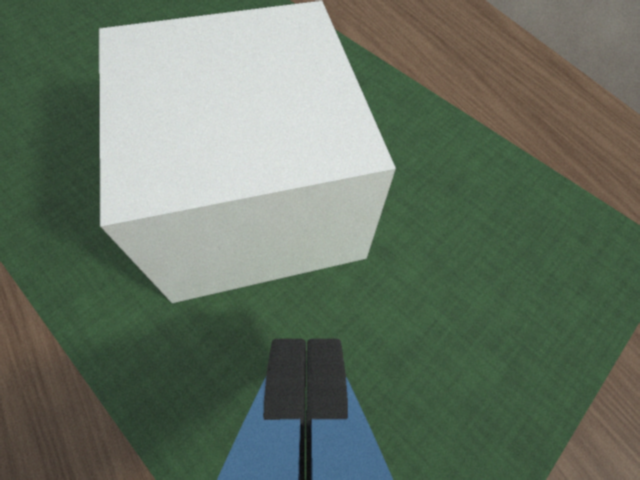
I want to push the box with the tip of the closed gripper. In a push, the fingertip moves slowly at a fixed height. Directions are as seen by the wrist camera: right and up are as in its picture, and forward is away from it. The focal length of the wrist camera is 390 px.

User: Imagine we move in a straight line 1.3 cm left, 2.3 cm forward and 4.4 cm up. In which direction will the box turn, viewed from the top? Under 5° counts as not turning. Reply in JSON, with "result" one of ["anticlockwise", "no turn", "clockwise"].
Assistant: {"result": "no turn"}

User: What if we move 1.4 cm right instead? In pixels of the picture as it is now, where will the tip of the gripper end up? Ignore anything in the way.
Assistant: [354, 367]

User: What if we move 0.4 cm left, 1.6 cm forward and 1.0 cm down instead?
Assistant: [295, 381]
